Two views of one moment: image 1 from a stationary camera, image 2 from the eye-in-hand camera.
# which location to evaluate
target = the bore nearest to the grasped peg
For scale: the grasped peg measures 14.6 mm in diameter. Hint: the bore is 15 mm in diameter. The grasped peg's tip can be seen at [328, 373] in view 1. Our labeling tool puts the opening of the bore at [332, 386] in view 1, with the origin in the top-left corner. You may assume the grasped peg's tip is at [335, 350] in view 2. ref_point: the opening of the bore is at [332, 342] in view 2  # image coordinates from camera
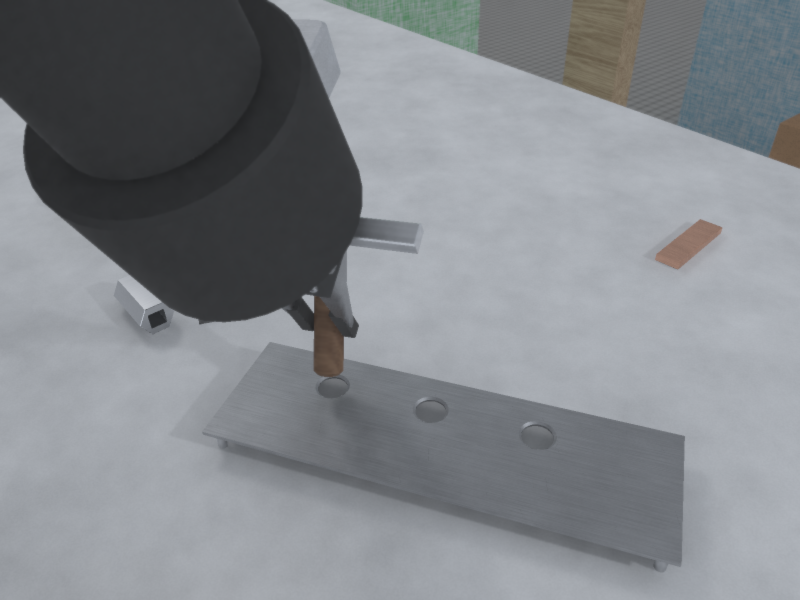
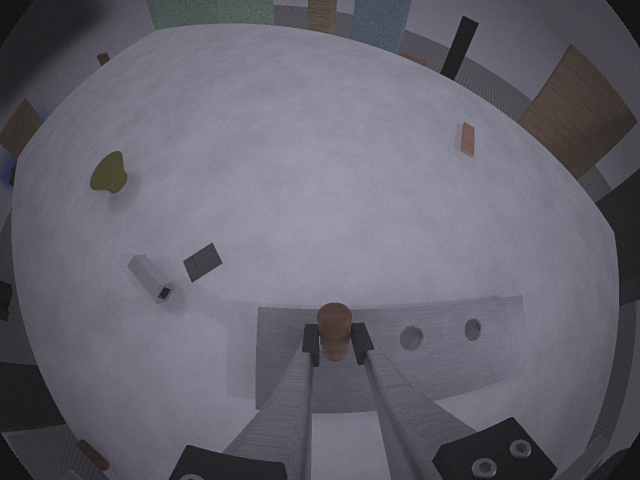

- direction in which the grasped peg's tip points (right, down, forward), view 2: [0.07, 0.76, 0.65]
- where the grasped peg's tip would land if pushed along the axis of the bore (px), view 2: [333, 349]

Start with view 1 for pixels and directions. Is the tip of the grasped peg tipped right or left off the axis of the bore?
left

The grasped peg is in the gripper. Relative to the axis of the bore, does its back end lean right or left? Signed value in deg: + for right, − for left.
7.3
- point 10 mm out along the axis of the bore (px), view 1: [330, 371]

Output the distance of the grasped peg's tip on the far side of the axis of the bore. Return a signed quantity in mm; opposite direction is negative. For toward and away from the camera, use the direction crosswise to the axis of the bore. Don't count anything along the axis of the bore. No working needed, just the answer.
-4.0

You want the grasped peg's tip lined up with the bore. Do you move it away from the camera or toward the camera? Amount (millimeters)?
away, 4.0 mm
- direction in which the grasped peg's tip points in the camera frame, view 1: [-0.03, 0.99, 0.17]
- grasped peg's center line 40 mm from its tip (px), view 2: [334, 314]
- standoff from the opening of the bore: 12.4 mm
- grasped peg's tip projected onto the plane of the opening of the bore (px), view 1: [330, 392]

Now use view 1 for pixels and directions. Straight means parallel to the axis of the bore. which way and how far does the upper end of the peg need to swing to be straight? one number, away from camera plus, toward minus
-27.4°

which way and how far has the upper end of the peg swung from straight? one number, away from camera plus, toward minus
+27.4°

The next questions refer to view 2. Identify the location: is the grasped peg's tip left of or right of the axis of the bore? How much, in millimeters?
right, 0.7 mm

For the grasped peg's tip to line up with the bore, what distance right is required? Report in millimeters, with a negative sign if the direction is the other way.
-0.7

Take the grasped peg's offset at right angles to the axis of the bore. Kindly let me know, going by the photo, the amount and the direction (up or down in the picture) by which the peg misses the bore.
Down, 4.2 mm

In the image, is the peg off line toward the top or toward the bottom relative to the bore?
Toward the bottom
